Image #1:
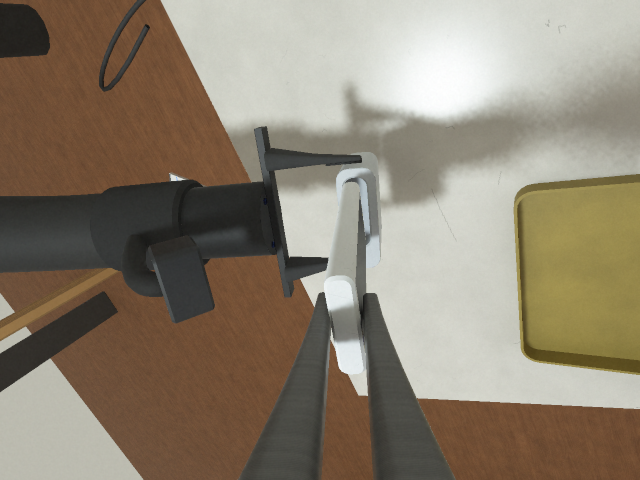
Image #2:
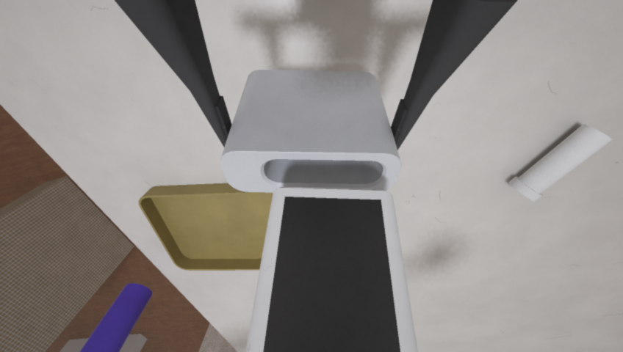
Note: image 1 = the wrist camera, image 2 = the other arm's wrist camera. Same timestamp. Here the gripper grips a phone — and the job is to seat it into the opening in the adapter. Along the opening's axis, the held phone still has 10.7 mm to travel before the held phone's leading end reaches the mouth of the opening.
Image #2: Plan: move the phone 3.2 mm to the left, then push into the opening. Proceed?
No. Tilt the phone's back end 2.8° to the right and 2.7° toward the viewer, pivoting on its tip. Roll it 2.2° clockwise, as seen from its back end. Then make that move, and slide it straight in.
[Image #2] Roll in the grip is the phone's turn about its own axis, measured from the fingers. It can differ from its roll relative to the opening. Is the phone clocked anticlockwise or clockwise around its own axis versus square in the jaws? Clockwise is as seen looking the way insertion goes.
Anticlockwise
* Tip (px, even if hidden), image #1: (354, 214)
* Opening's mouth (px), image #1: (357, 213)
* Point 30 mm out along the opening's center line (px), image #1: (353, 230)
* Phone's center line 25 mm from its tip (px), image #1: (353, 230)
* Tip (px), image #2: (331, 194)
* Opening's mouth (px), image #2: (323, 174)
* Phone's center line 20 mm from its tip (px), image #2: (331, 244)
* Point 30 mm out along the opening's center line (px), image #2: (325, 242)
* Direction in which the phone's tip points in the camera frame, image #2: [0.06, -0.80, 0.59]
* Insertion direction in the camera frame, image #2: [0.01, -0.77, 0.63]
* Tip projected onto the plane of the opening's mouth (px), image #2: (330, 173)
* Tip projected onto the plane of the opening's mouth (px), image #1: (355, 209)
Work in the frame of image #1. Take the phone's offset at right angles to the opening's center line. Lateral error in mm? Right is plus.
-1.7 mm
